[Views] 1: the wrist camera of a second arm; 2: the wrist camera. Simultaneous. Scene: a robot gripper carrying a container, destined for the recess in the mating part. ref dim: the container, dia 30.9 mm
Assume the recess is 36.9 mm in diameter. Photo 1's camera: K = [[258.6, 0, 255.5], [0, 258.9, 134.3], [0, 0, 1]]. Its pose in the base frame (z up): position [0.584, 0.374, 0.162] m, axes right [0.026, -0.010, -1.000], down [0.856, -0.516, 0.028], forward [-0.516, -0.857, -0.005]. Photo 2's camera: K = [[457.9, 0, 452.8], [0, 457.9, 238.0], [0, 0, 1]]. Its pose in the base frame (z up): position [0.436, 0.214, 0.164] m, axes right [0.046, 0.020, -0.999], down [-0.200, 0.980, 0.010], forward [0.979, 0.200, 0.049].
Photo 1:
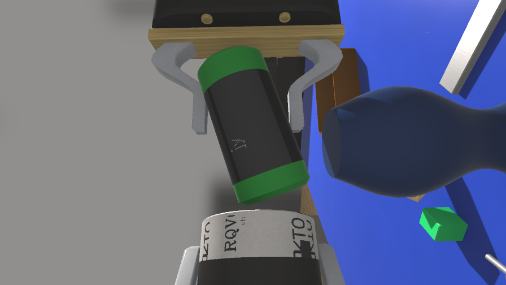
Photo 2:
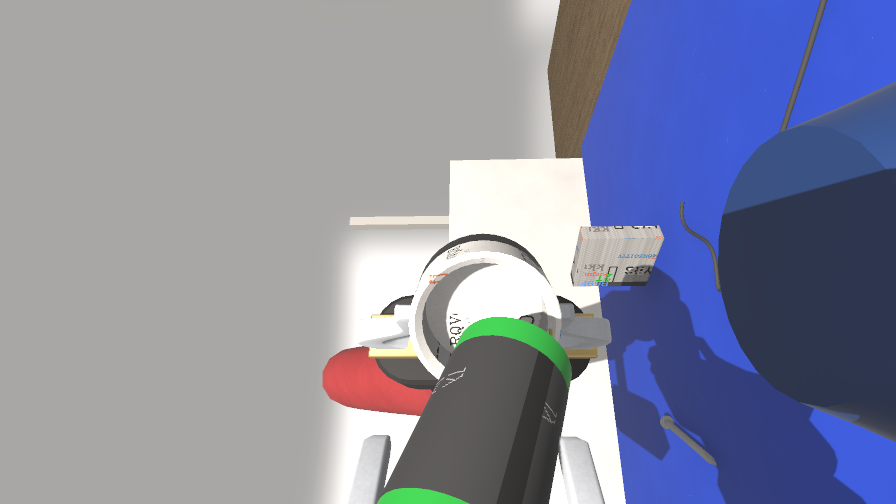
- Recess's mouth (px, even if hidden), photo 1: [258, 222]
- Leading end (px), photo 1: [276, 194]
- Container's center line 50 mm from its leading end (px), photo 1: [237, 85]
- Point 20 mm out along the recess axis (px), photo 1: [257, 176]
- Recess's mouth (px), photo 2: [484, 326]
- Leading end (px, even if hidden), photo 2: [514, 358]
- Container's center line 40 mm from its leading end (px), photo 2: [467, 497]
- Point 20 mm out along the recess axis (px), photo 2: [487, 359]
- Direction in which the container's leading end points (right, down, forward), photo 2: [0.34, -0.48, 0.81]
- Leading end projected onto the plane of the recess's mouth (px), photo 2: [510, 341]
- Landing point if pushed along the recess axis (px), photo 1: [277, 220]
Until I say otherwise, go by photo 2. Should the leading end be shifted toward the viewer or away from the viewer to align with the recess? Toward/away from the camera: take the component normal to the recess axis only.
Toward
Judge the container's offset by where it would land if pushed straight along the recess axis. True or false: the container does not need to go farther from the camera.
True
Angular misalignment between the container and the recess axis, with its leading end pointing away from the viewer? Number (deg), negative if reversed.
-15
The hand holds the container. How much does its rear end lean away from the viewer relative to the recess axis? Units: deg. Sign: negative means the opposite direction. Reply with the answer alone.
+15
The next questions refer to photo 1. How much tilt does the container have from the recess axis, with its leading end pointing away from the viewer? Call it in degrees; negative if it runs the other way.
+18
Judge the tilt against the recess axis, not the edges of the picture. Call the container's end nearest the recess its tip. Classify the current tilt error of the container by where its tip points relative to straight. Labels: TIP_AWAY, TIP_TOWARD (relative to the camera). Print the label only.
TIP_AWAY
